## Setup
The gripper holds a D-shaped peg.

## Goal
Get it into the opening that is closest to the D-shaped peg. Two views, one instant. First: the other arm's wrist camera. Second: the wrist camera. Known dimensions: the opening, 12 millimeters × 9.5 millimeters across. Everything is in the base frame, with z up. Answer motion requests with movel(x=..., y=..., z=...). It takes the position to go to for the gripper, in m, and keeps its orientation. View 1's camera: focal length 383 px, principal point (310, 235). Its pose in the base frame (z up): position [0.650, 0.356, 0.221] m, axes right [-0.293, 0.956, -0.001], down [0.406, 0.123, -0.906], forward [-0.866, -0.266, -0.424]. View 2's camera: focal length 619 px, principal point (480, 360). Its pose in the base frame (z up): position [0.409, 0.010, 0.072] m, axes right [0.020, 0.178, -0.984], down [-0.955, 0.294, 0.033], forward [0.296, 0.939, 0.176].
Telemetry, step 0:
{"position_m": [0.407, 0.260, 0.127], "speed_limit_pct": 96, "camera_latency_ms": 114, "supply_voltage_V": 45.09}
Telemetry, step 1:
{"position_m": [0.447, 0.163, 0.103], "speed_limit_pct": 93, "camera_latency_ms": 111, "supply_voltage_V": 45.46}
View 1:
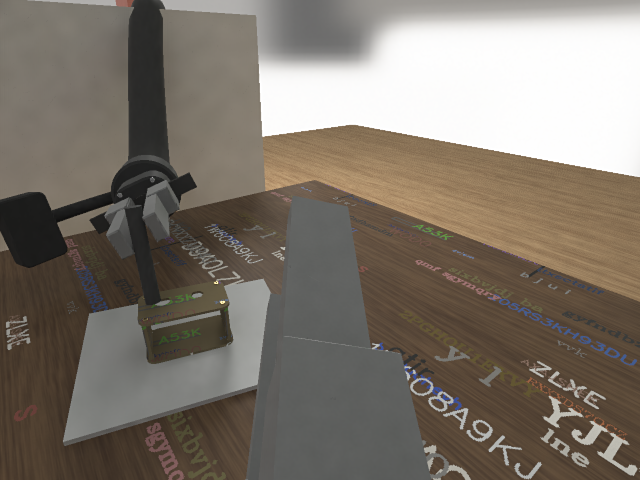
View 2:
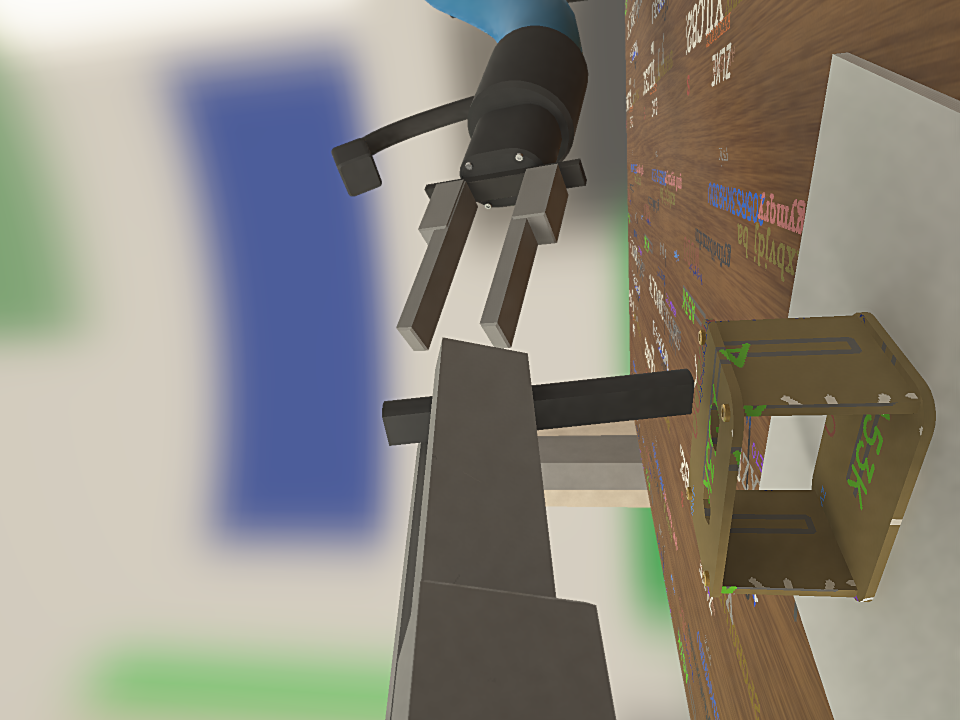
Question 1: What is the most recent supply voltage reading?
45.46 V
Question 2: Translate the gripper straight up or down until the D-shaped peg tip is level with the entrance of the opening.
movel(x=0.447, y=0.163, z=0.097)
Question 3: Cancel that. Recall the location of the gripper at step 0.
[0.407, 0.260, 0.127]
